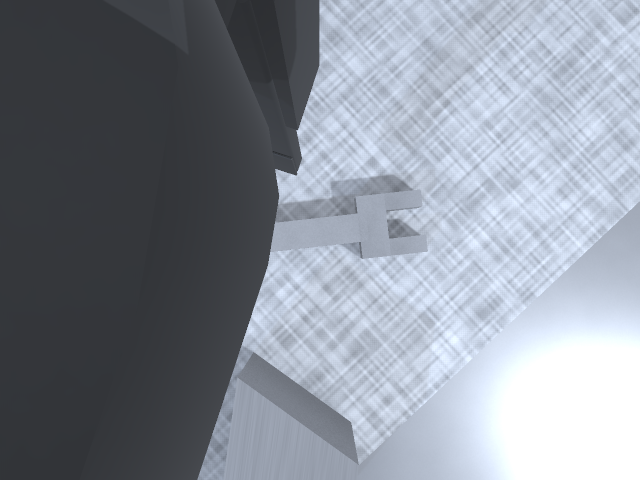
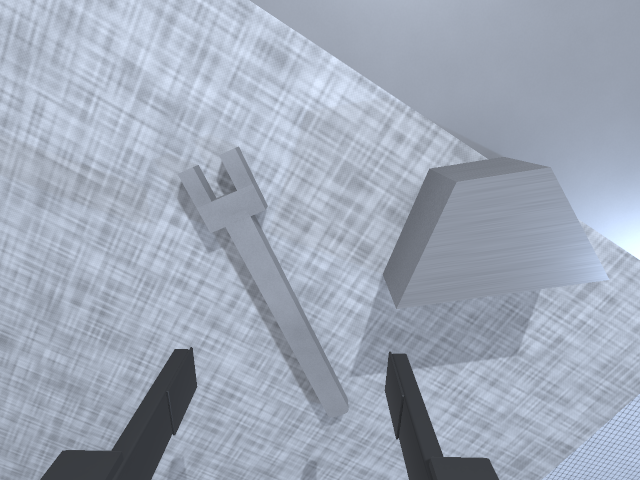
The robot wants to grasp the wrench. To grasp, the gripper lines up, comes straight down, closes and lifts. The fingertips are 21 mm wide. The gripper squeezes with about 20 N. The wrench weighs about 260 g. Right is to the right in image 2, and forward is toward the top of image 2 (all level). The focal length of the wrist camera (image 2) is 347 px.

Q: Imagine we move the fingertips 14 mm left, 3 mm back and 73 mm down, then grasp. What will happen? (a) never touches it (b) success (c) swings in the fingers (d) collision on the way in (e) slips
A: b
